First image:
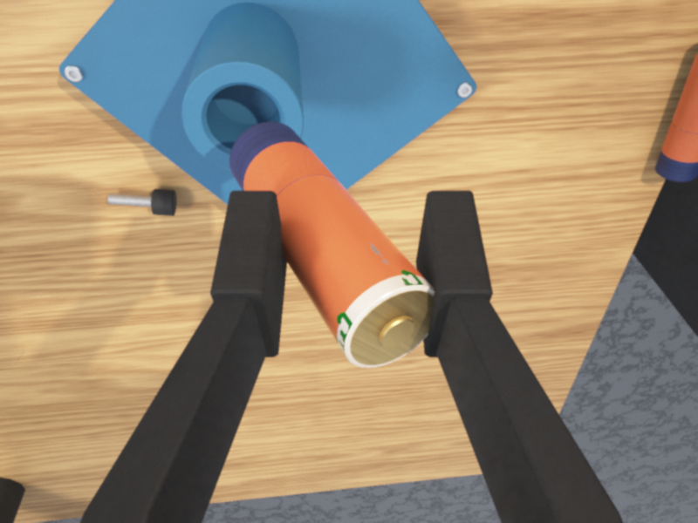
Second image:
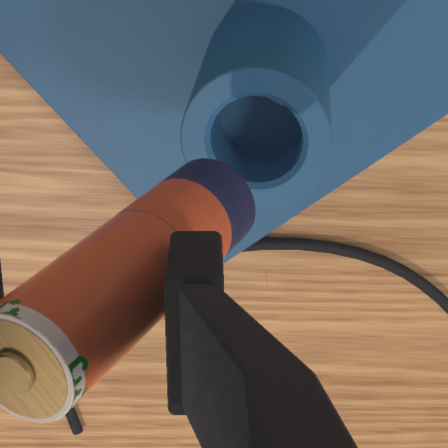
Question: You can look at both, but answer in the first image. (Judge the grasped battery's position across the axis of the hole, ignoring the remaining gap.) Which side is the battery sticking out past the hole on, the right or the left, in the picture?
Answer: right

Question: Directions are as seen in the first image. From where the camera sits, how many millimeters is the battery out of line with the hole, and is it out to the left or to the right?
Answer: 7.3 mm, to the right

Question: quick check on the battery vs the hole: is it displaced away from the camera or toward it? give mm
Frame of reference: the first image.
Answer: toward the camera, 4.7 mm

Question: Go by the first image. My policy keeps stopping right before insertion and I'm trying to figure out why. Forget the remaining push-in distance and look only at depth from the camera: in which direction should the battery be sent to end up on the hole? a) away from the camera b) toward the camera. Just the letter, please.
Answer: a

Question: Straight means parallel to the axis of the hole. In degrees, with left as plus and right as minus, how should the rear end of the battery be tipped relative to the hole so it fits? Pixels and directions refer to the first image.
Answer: +21°

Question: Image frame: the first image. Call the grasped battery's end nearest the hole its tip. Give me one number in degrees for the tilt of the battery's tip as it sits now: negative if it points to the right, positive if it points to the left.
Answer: +21°

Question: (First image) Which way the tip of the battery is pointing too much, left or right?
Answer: It points too much to the left.
